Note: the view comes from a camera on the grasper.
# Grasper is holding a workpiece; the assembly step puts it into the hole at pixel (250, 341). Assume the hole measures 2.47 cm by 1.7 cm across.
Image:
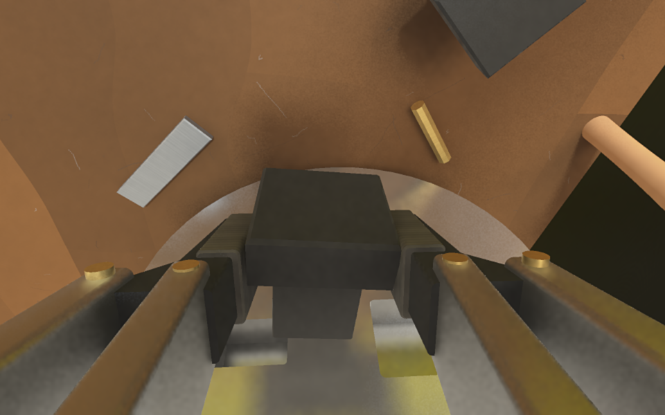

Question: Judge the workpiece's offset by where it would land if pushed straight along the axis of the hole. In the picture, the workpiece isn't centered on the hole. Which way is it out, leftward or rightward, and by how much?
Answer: Rightward, 20.9 mm
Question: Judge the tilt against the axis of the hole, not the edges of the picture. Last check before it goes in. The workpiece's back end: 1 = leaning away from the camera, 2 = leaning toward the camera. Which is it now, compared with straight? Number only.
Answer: 1
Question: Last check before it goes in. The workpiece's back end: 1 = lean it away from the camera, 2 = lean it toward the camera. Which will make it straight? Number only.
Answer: 2
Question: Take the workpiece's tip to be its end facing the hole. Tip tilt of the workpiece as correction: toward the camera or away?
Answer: As correction, the tip should be tilted 6° away from the camera.
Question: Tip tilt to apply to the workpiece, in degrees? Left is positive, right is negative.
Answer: -7°
